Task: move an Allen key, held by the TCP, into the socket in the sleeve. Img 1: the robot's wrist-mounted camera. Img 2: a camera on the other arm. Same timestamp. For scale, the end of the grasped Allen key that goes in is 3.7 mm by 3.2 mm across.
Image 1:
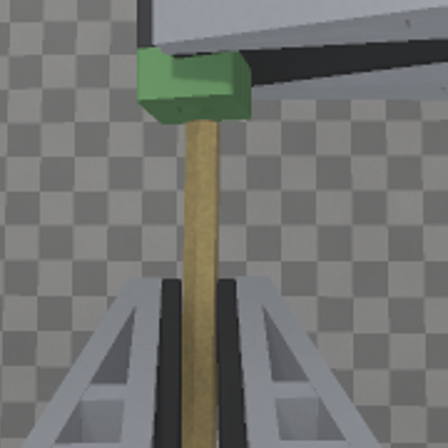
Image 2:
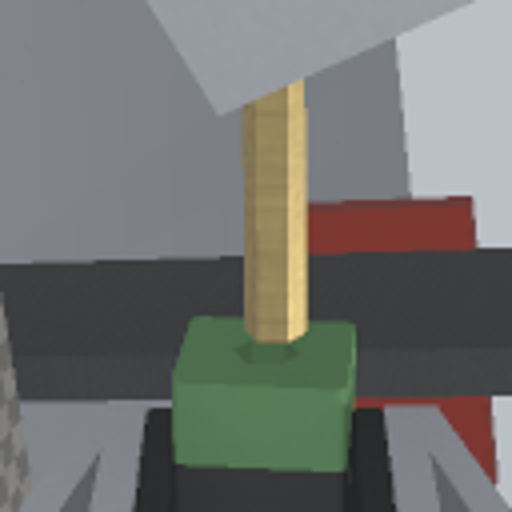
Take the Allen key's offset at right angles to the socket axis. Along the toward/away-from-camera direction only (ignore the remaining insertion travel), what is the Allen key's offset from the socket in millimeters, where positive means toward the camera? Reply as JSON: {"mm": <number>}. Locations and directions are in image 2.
{"mm": 1}
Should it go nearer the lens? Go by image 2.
No
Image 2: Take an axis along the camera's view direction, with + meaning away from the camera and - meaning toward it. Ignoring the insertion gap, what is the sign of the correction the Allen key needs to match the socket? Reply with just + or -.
+
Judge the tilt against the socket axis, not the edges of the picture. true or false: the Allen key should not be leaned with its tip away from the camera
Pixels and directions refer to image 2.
false
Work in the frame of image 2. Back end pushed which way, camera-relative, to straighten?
Toward the camera.
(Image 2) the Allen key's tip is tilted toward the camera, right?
yes
